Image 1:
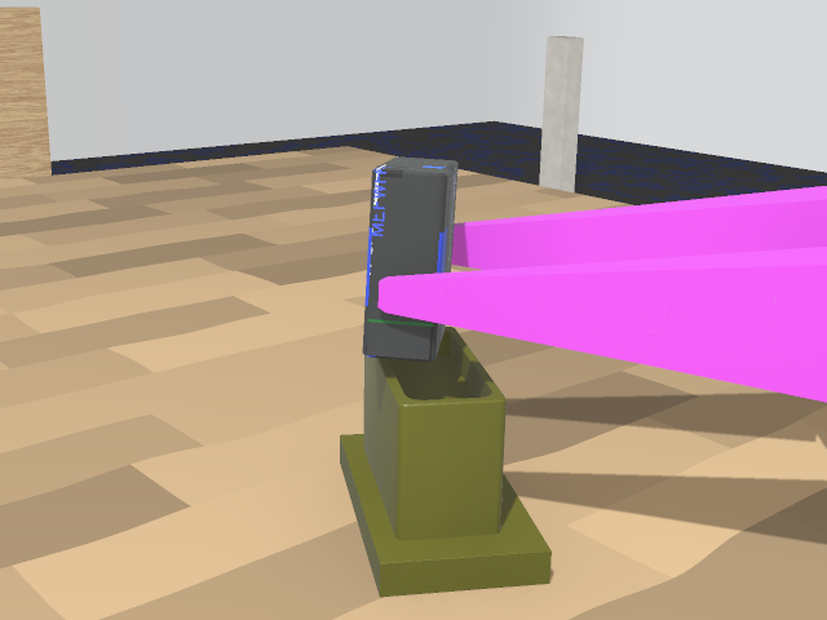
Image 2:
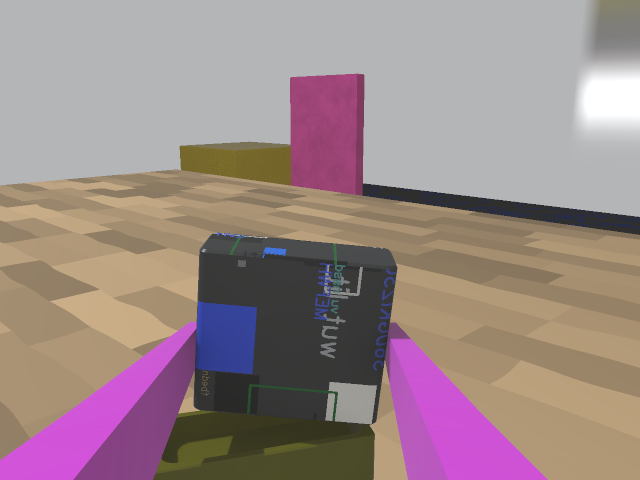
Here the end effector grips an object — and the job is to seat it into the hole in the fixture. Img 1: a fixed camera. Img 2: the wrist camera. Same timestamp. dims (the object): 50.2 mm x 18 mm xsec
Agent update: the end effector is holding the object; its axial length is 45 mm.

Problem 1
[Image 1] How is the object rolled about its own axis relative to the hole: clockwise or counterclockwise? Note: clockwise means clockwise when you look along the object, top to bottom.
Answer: Clockwise
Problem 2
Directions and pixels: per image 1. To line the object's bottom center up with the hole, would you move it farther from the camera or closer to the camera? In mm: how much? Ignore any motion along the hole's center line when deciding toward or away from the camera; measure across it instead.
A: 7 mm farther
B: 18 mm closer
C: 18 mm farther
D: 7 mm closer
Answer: D
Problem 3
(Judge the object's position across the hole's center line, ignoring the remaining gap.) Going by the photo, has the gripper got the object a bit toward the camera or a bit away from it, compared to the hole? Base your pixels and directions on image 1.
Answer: A bit away from the camera, 7 mm.
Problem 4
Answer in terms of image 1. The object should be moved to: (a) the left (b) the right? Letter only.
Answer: b
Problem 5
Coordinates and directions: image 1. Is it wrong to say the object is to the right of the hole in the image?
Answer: Yes
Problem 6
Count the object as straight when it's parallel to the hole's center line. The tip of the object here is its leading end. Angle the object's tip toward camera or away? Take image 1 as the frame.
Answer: away
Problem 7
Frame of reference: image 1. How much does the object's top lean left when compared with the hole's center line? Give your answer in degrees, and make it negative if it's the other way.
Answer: -2
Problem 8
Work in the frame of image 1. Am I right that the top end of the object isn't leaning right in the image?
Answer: No
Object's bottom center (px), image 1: [408, 337]
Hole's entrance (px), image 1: [429, 361]
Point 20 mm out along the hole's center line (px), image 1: [431, 286]
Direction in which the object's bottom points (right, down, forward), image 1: [-0.06, 0.98, 0.20]
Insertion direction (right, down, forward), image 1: [-0.02, 0.96, 0.29]
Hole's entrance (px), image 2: [260, 425]
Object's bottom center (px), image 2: [286, 401]
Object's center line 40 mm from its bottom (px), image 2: [298, 268]
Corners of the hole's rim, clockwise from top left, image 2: [159, 420], [341, 393], [365, 431], [160, 465]
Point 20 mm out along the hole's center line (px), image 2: [258, 358]
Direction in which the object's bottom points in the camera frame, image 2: [-0.09, 0.96, 0.26]
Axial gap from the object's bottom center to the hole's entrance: 4 mm
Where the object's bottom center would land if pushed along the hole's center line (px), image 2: [286, 413]
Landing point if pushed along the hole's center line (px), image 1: [407, 351]
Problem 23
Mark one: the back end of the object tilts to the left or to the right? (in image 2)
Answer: right
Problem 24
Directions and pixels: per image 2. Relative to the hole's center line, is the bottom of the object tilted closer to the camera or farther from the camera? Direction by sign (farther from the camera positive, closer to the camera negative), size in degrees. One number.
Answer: 2
